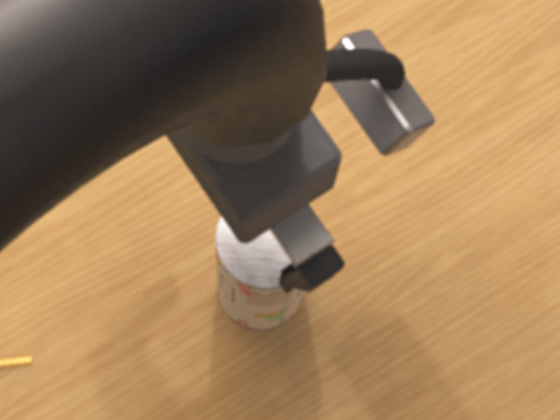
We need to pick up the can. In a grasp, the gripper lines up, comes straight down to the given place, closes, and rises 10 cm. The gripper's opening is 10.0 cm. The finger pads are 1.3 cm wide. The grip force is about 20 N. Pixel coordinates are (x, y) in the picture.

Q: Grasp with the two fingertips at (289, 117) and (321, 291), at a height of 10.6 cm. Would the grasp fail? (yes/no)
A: yes
